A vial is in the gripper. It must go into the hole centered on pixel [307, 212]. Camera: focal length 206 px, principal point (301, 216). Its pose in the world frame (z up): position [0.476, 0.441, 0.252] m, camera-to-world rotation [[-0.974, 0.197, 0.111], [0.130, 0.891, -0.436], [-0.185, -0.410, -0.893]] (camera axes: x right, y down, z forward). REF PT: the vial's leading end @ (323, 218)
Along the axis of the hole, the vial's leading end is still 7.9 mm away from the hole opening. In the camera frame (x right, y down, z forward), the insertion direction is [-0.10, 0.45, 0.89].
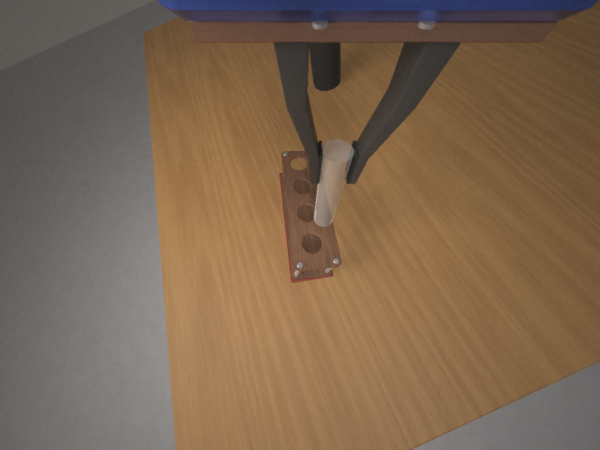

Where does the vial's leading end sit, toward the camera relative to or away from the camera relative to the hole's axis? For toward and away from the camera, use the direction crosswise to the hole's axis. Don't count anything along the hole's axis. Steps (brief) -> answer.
Leading end at (323, 218), hole at (307, 212)
Gap along the axis ≈ 7.9 mm
Pushed straight in, it lands at (321, 221)
Its miss has a component of 3.6 px toward the camera
Scale that way ≈ 0.81 px/mm
Offset = 3.6 / 0.81 = 4.4 mm
Final answer: Toward
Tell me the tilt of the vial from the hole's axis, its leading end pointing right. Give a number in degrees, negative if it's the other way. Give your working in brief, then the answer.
Leading end at (323, 218)
50 mm back along its center line: (329, 191)
If it were straight, that would be at (334, 191)
The difference has a component of 5.6 px left
At about 1.21 px/mm, that's 5.6 / 1.21 = 4.6 mm
Its back end leans asin(4.6 / 50) = 5° that way, so its leading end points right
Final answer: +5
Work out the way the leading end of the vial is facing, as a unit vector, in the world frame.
[0.19, 0.01, -0.98]
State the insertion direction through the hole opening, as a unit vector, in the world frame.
[0.28, 0.00, -0.96]
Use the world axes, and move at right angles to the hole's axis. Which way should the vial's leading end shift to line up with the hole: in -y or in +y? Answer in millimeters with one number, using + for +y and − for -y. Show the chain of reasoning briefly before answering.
Move right ≈ -18.2 mm, along [-0.86, 0.44, -0.25]
Move away from the camera ≈ 4.5 mm, along [-0.42, -0.90, -0.12]
y: -18.2 × 0.44 + 4.5 × -0.9 = -12.1 mm
Final answer: -12.1
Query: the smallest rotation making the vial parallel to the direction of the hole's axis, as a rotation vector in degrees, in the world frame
[-1, -6, 0]
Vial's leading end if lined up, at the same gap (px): (308, 209)
